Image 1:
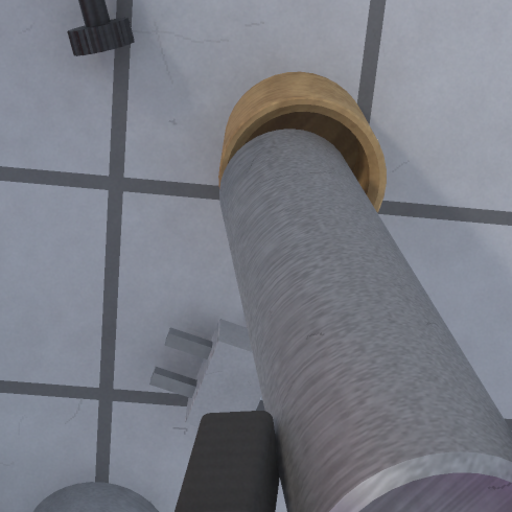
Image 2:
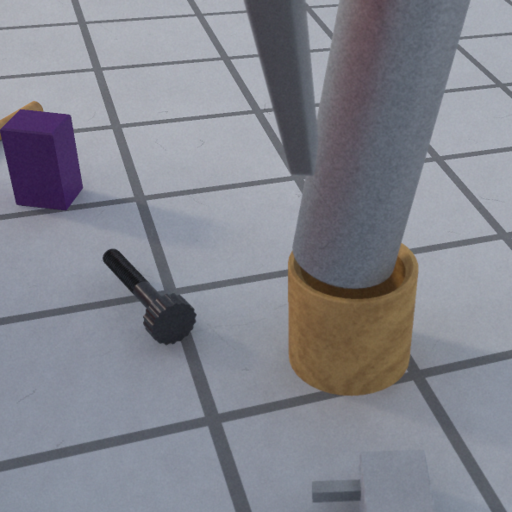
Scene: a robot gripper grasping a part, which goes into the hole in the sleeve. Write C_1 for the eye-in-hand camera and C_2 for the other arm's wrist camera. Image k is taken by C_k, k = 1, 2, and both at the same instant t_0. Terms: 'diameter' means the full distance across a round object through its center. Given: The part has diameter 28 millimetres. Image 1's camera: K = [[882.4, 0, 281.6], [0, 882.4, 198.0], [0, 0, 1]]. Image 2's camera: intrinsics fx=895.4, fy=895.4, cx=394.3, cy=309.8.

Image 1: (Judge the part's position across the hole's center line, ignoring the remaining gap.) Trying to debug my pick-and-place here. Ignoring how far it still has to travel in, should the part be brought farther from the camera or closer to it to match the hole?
Closer
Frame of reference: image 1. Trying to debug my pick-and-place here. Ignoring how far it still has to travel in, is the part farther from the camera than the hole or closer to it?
Farther
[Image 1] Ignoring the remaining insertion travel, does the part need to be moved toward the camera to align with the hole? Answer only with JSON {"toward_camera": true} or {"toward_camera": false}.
{"toward_camera": true}
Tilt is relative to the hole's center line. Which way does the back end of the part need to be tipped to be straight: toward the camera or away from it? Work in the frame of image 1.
The back end needs to be tipped toward the camera.
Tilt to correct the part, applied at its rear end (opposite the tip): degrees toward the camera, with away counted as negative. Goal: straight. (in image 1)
7°
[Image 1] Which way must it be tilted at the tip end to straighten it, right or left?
right
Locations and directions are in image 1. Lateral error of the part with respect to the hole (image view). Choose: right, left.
Left
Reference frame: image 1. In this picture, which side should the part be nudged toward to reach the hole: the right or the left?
It should be nudged toward the right.
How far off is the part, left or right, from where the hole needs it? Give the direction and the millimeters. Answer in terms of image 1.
4.0 mm left
